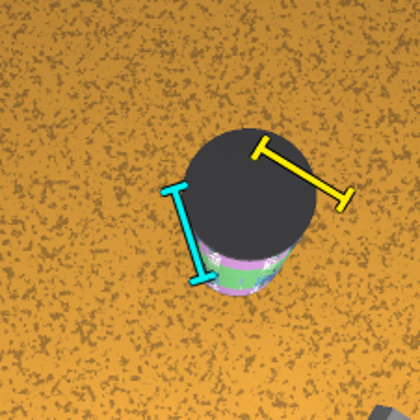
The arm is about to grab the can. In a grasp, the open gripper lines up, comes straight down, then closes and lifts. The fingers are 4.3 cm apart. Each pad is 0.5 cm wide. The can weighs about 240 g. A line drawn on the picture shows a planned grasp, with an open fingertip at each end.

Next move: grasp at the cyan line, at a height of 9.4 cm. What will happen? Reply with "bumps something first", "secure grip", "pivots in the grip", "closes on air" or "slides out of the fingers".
slides out of the fingers
